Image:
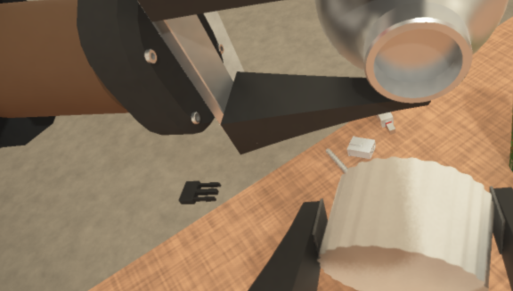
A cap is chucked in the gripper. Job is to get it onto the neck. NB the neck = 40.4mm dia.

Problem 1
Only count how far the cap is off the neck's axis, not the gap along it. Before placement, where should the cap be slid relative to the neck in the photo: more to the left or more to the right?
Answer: It should be slid more to the right.
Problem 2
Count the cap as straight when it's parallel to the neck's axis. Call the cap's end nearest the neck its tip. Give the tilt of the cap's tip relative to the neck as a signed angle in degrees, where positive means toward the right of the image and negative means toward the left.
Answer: +13°
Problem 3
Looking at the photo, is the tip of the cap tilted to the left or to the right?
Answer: To the right.
